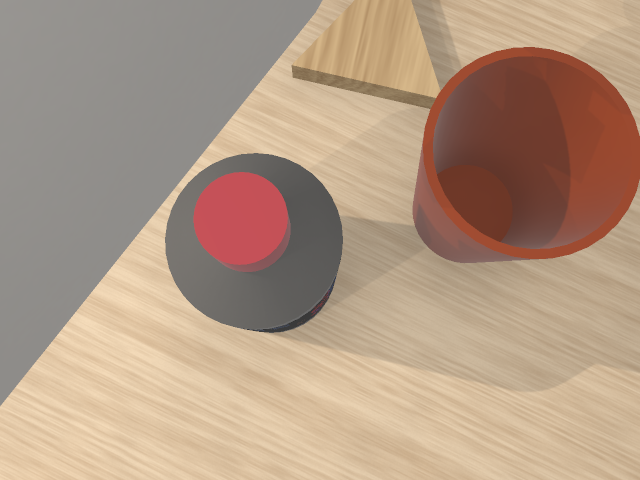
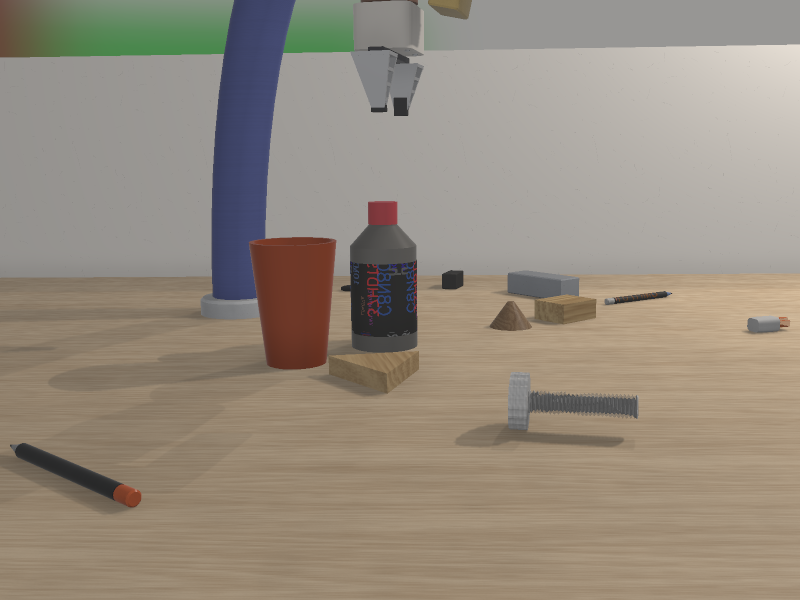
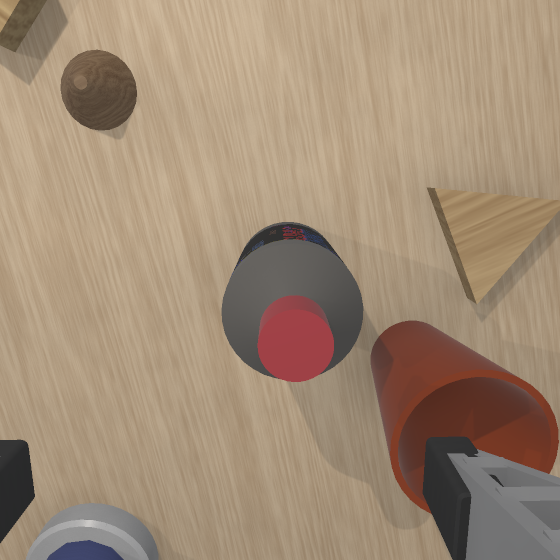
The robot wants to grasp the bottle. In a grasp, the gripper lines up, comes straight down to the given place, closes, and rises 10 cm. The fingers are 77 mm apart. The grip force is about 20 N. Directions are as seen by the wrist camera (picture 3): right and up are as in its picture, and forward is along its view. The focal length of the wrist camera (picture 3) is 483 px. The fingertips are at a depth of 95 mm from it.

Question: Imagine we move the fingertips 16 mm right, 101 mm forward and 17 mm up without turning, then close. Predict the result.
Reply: It's held firmly, and lifts cleanly.

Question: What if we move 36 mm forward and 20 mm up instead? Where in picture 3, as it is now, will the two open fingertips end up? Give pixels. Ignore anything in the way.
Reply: [100, 342] and [384, 340]

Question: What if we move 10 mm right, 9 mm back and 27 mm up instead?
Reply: [61, 335] and [494, 332]

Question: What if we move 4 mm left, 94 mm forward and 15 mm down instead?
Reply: [144, 414] and [341, 413]
